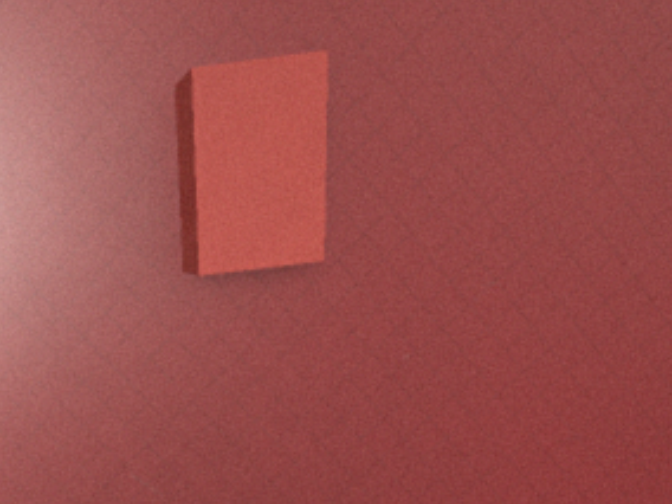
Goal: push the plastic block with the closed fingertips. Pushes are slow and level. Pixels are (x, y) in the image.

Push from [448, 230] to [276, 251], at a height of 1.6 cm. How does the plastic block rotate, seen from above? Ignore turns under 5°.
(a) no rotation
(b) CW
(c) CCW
b

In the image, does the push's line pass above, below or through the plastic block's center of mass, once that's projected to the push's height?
Below it

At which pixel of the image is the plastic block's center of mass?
[248, 171]
